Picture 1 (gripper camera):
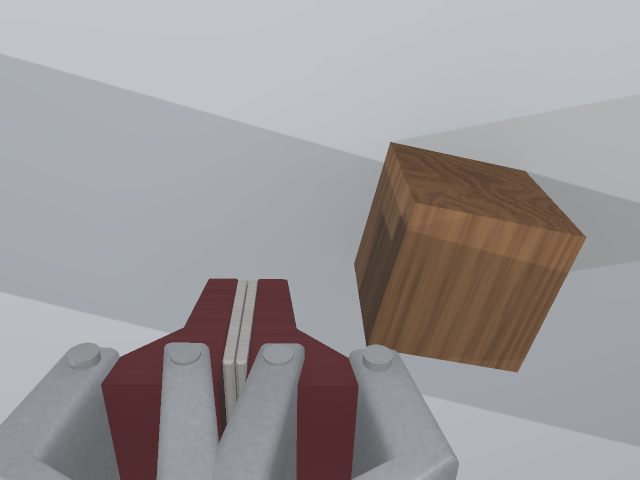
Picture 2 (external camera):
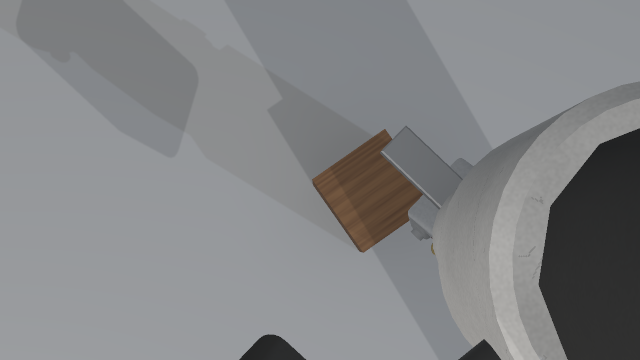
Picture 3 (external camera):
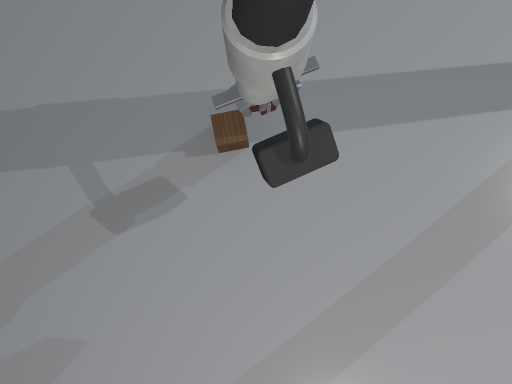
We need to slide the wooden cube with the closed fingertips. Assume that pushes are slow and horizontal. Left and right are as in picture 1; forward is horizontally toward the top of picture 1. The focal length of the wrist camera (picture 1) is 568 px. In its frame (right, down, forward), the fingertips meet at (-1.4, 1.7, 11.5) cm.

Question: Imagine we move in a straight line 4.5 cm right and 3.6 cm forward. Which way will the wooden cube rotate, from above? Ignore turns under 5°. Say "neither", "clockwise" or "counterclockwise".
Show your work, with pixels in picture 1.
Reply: The push goes from (249, 322) to (499, 152).
In picture 1, it goes mostly right.
The center of mass is at (451, 252). Projected to the push's height, it's at (464, 280).
The push's line passes above the center of mass.
Pushing right, above the center of mass, turns it clockwise.
Answer: clockwise

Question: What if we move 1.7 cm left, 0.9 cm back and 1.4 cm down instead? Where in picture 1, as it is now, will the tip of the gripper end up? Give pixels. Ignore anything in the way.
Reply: (183, 316)

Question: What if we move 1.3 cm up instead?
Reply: (243, 365)

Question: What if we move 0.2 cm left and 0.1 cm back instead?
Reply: (240, 326)

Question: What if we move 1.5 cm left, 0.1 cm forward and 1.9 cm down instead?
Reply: (189, 270)

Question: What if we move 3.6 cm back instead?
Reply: (258, 448)

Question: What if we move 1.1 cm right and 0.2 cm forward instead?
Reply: (306, 313)
